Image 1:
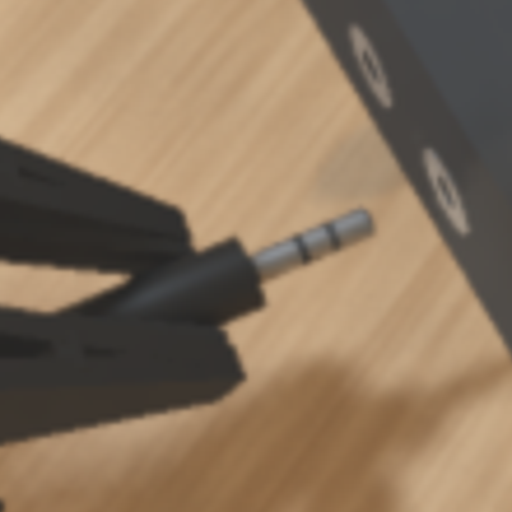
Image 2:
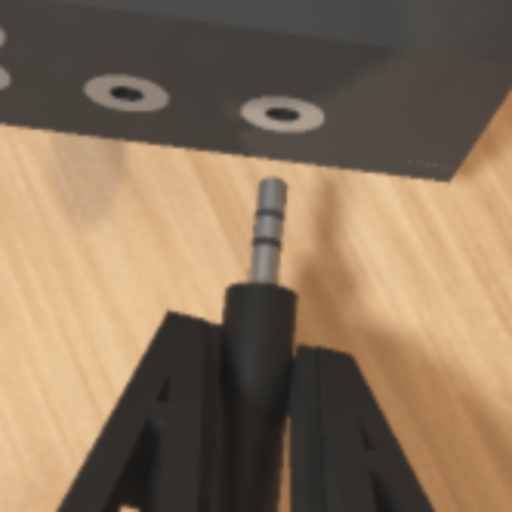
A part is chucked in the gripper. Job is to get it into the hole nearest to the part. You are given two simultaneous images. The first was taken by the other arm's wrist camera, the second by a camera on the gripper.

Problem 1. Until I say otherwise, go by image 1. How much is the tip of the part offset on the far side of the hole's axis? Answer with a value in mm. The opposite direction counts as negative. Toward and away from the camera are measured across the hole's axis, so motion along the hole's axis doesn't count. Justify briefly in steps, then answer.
Image 1: tip at [370, 220], hole at [446, 191]
Image 2: tip at [273, 181], hole at [282, 114]
Let g be the gap along the axis, d the offset away from image 1's camera, and s the offset downward in image 1
s ≈ -0.6 mm
In image 1 it looks 8.6 mm out along the axis: 0.98 g + 0.19 d = 8.6
In image 2 it looks -0.3 mm across the axis (right is positive): -0.58 d + 0.82 s = -0.3
Solving: g = 8.8 mm, d = -0.3 mm
Final answer: -0.3
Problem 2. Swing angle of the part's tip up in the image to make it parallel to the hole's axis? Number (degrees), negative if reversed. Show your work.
Tip at [370, 220]
20 mm back along its center line: [198, 293]
If it were straight, that would be at [199, 298]
The difference has a component of 4.7 px up in the image
At about 9.54 px/mm, that's 4.7 / 9.54 = 0.5 mm
Its back end leans asin(0.5 / 20) = 1° that way, so its tip points down in the image
Final answer: 1
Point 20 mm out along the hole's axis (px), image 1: [278, 268]
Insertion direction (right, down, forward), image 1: [0.87, -0.42, 0.24]
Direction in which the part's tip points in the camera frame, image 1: [0.88, -0.40, 0.27]
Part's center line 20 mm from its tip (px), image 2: [256, 345]
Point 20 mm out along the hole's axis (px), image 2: [267, 273]
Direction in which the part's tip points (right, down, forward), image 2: [0.09, -0.90, 0.42]
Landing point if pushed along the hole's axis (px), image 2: [280, 112]
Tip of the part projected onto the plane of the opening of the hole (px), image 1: [444, 187]
